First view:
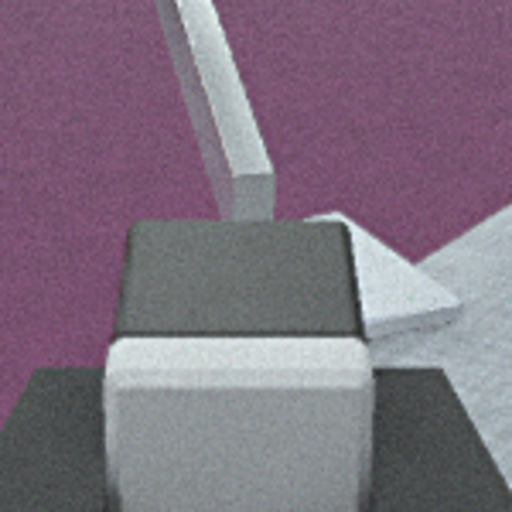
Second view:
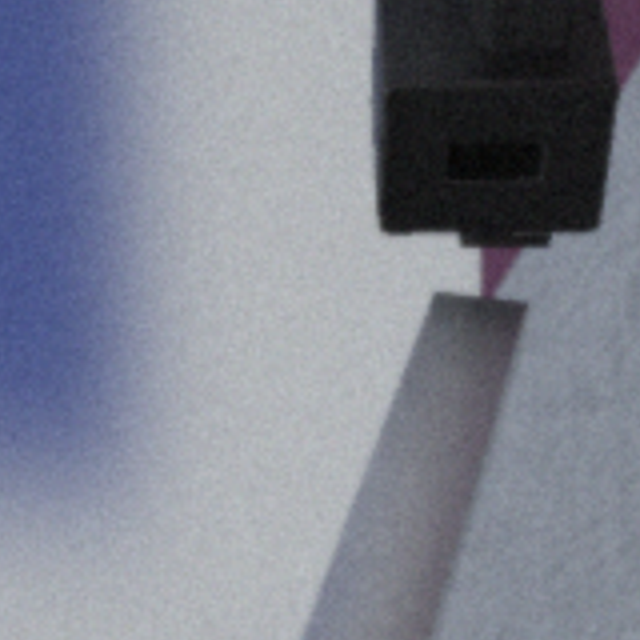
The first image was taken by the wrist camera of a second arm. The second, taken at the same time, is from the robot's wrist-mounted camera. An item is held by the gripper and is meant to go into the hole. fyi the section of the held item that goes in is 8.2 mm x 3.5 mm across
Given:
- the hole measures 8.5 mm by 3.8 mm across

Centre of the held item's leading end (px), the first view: (253, 214)
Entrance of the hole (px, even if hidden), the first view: (238, 348)
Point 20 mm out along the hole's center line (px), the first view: (238, 241)
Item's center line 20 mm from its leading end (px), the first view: (210, 88)
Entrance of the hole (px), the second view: (495, 162)
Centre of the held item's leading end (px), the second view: (480, 315)
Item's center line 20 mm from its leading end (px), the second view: (438, 437)
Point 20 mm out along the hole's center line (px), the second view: (512, 306)
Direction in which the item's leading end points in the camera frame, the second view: [0.23, -0.64, 0.73]
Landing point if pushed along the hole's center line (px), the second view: (465, 174)
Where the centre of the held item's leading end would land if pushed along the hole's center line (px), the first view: (255, 316)

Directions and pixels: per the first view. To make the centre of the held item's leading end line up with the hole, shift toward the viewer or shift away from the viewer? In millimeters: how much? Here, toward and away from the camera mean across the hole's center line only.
2.6 mm away

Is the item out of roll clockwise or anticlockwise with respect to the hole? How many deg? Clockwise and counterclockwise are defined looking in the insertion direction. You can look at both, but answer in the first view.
0.0°

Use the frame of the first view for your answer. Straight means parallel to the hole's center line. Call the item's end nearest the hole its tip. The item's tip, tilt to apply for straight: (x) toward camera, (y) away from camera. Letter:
x

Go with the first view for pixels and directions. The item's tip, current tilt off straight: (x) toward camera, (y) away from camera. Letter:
y

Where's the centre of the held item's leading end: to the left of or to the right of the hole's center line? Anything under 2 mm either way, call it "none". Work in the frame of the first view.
none

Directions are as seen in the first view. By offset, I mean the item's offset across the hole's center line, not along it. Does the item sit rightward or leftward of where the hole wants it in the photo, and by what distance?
Rightward, 1.2 mm

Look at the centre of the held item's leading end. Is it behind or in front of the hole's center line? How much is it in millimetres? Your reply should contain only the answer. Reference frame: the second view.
0.7 mm behind

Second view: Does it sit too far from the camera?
Yes.
